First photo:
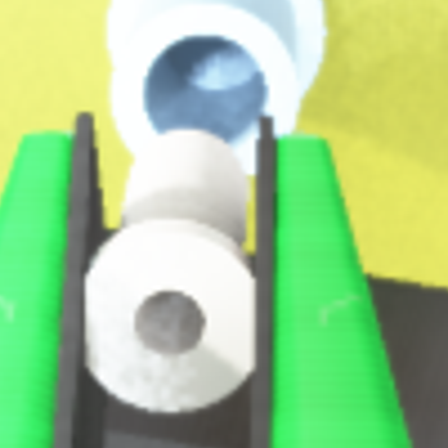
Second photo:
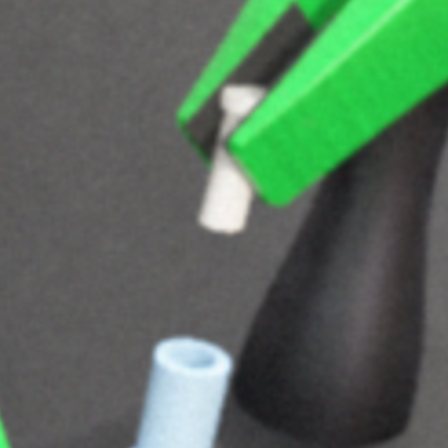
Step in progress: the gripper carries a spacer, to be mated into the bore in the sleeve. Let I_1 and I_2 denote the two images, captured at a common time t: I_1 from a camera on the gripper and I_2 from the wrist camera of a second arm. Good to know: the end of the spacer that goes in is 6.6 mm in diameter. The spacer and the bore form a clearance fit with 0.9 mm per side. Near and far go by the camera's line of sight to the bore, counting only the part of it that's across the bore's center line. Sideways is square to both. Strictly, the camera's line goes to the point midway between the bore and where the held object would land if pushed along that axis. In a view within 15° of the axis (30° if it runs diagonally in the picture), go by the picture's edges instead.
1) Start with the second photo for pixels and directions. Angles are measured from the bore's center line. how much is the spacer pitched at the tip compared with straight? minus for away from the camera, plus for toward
+2°
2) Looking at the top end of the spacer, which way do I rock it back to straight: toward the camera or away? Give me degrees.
Toward the camera, 2°
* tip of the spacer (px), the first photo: (188, 187)
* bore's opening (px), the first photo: (205, 95)
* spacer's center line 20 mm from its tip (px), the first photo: (170, 315)
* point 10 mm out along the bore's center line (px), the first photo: (199, 128)
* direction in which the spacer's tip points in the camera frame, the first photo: [0.02, -0.30, 0.95]
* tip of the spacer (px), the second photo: (220, 222)
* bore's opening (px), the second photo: (192, 357)
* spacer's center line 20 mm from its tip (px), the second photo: (252, 101)
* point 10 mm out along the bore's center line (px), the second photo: (203, 305)
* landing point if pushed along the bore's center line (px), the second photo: (192, 357)
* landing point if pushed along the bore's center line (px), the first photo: (205, 94)
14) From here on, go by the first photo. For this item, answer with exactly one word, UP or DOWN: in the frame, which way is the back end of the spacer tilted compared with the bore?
DOWN
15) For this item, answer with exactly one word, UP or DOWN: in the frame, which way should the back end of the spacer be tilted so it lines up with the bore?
UP
